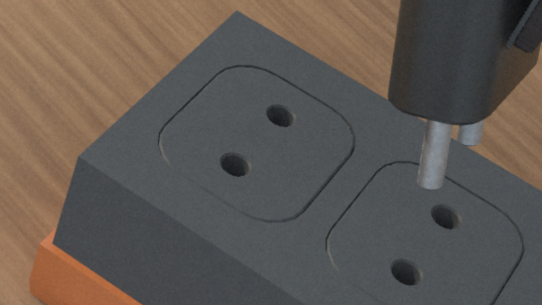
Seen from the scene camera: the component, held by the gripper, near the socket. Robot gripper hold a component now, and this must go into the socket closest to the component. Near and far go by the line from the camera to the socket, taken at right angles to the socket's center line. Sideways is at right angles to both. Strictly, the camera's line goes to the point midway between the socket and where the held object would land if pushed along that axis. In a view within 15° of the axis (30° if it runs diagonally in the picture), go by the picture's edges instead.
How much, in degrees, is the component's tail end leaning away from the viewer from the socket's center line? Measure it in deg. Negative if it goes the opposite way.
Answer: 8
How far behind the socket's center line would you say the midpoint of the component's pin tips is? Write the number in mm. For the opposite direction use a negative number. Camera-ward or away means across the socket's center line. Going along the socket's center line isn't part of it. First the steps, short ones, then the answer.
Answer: Tip at [449, 163], socket at [427, 243]
Gap along the axis ≈ 17.5 mm
Pushed straight in, it lands at [409, 225]
Its miss has a component of 6.9 px away from the viewer
Scale that way ≈ 3.55 px/mm
Offset = 6.9 / 3.55 = 1.9 mm
Final answer: 1.9
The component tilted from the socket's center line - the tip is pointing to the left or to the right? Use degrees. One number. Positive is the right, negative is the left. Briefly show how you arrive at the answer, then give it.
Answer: Tip at [449, 163]
30 mm back along its center line: [476, 5]
If it were straight, that would be at [530, 36]
The difference has a component of 63.3 px to the left
At about 6.22 px/mm, that's 63.3 / 6.22 = 10.2 mm
Its tail end leans asin(10.2 / 30) = 20° that way, so its tip points to the right
Final answer: 20
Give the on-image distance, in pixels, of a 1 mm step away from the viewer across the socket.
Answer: 3.6
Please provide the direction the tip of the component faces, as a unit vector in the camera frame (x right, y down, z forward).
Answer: [0.04, 0.83, 0.56]
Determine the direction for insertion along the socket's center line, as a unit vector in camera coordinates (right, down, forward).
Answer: [-0.18, 0.61, 0.77]
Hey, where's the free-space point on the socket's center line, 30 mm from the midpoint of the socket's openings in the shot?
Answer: [501, 133]
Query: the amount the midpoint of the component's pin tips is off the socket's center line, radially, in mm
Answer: 5.0 mm
